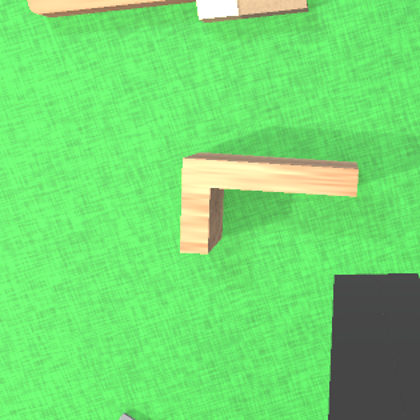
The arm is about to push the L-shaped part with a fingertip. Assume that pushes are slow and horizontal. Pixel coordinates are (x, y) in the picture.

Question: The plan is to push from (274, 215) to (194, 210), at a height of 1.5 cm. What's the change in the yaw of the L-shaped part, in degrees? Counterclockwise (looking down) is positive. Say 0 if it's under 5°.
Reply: -11
